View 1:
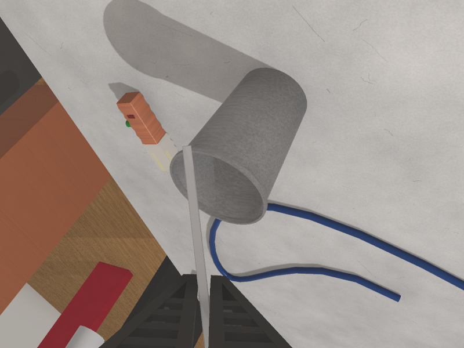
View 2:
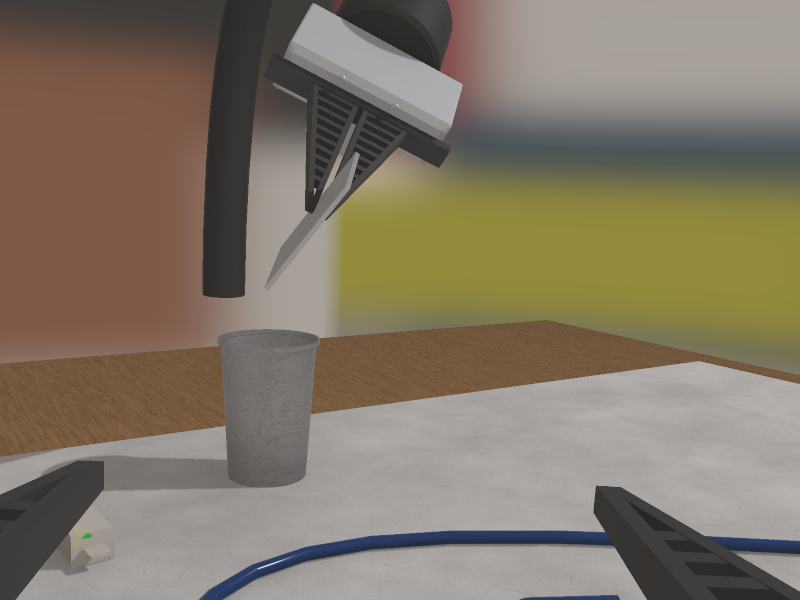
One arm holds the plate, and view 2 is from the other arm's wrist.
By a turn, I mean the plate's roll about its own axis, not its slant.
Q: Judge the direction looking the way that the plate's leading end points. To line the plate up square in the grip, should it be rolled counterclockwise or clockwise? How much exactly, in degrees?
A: 10° clockwise
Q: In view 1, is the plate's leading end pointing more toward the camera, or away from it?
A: away
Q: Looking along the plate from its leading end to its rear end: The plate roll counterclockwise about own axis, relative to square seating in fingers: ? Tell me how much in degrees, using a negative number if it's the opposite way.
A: -10
